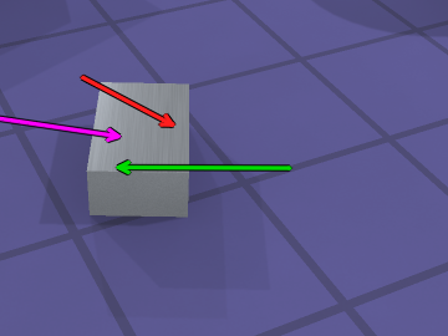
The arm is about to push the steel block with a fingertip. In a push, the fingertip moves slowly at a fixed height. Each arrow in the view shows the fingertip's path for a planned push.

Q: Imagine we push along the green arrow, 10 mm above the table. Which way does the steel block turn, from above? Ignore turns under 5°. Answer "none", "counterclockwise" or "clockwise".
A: clockwise

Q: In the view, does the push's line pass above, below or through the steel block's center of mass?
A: Below it

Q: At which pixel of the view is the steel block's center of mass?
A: [142, 146]

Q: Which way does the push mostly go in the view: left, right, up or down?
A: left

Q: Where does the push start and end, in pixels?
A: From [289, 168] to [118, 167]
